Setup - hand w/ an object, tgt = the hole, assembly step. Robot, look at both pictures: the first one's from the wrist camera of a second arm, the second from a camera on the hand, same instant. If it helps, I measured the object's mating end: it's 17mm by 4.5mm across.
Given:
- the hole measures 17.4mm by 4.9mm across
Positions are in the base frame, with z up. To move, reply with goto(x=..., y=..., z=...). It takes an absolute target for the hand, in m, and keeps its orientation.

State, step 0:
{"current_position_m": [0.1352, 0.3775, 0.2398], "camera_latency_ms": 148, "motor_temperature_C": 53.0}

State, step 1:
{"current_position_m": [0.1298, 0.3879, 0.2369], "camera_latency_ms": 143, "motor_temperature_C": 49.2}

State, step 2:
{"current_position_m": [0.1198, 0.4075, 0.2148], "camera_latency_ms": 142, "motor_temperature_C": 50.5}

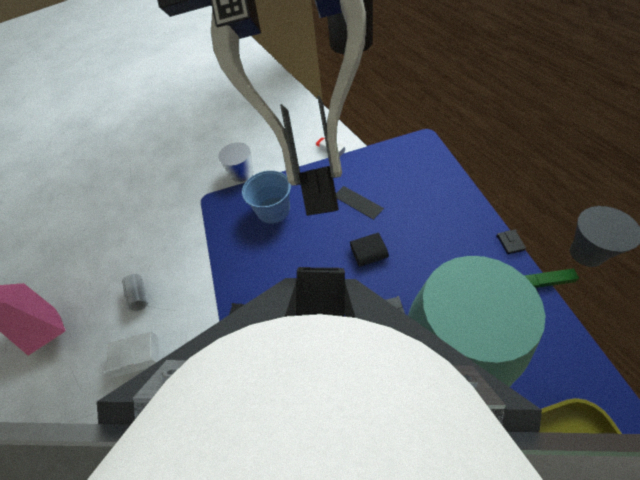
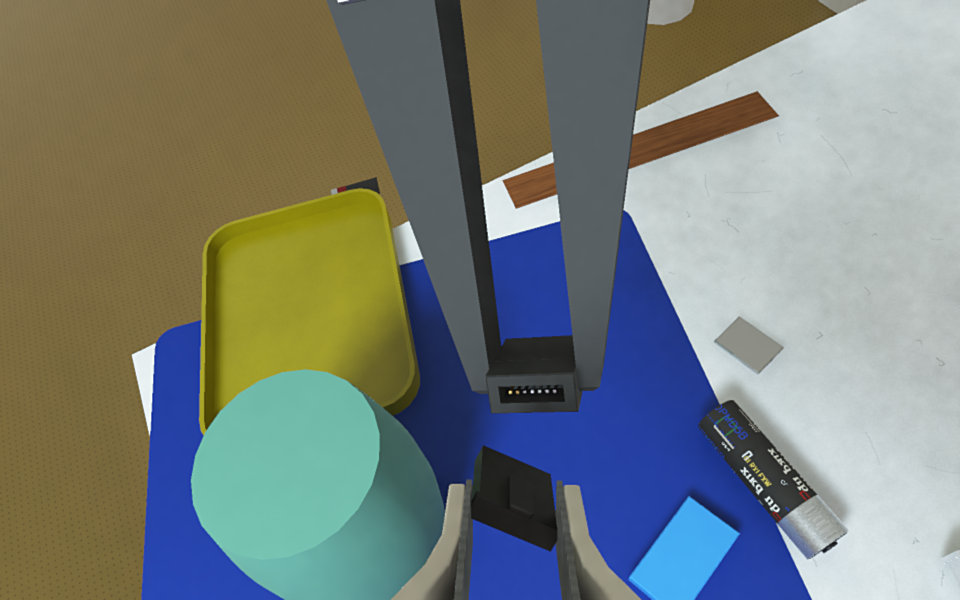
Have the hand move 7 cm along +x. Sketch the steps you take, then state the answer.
Now at [0.1198, 0.4075, 0.2148]
Move by [0.0700, 0.0000, 0.0000]
x: 0.1198 + 0.0700 = 0.1898
y: 0.4075 + 0.0000 = 0.4075
z: 0.2148 + 0.0000 = 0.2148
So: goto(x=0.1898, y=0.4075, z=0.2148)
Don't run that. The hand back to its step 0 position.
goto(x=0.1352, y=0.3775, z=0.2398)
